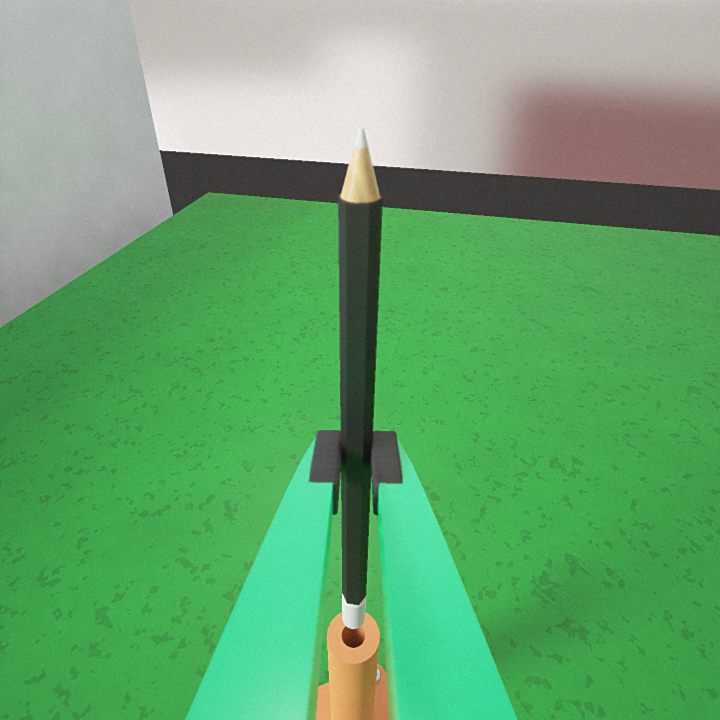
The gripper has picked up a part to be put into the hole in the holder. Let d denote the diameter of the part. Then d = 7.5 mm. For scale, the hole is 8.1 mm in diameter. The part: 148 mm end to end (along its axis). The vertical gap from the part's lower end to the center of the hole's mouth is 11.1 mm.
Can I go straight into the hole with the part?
Yes. It's lined up and straight, so guide it straight in.

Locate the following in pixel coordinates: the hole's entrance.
[353, 635]

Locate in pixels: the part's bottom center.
[353, 618]

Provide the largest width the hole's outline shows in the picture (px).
25 px

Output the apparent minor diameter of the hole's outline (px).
24 px

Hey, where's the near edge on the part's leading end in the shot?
[353, 627]

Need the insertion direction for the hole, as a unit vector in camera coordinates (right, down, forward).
[-0.01, 0.81, 0.58]

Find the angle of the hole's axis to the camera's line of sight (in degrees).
25°

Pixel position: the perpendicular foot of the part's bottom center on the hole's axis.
[353, 618]

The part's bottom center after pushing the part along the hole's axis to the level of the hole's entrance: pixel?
[353, 635]

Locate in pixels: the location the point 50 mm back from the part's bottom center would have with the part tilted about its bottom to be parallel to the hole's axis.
[355, 524]
